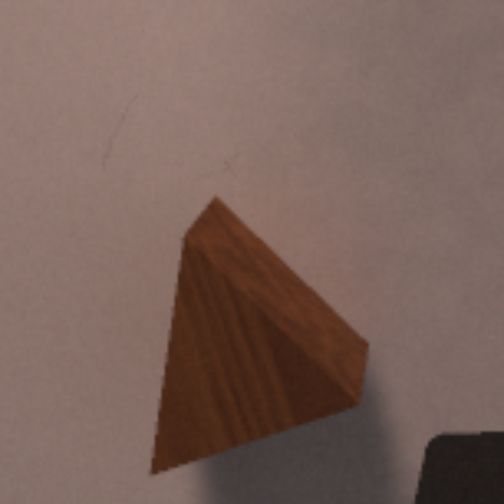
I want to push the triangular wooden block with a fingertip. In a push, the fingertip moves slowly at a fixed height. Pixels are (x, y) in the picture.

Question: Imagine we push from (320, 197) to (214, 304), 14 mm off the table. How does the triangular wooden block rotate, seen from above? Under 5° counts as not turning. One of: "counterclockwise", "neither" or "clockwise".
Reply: counterclockwise
